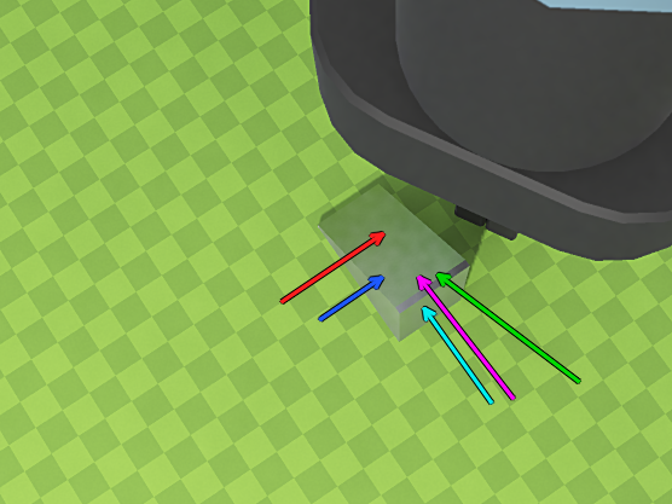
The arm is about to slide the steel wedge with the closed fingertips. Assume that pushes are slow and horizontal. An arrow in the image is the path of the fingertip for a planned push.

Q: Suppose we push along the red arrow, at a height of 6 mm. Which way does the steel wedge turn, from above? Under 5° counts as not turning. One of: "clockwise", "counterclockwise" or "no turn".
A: clockwise

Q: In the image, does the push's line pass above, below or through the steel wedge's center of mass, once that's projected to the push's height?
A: Above it

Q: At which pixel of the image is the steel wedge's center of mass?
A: (400, 268)

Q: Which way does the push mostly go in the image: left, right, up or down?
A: right

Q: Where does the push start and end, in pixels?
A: From (282, 301) to (382, 234)
